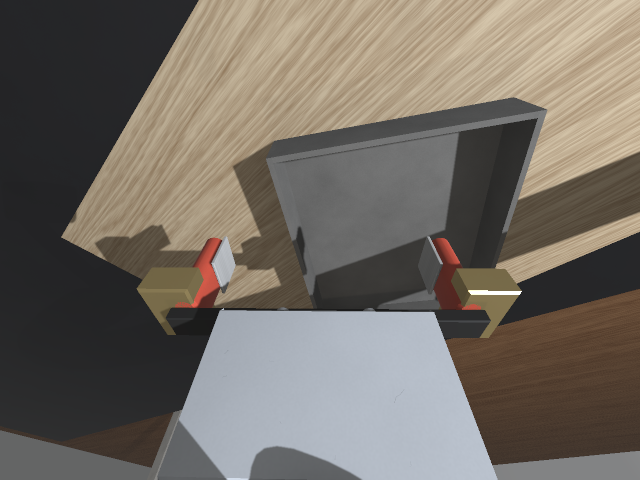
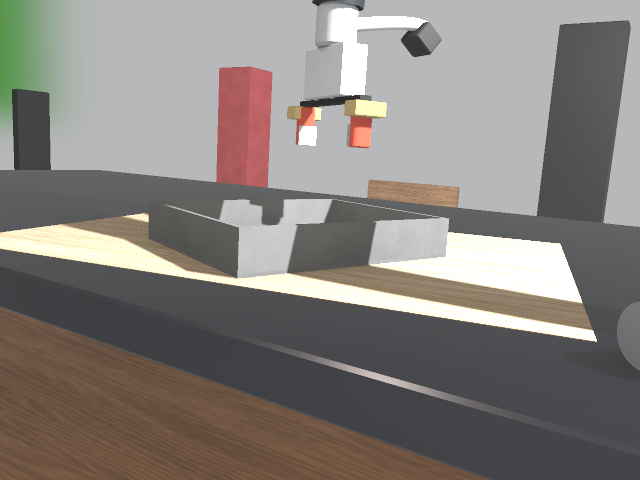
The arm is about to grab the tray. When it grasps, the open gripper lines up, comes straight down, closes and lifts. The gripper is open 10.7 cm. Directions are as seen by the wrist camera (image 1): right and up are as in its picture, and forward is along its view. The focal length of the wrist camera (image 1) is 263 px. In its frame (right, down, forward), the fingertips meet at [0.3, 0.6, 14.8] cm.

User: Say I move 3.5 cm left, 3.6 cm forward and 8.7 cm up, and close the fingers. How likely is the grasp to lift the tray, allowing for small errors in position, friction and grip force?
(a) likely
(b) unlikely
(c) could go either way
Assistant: b
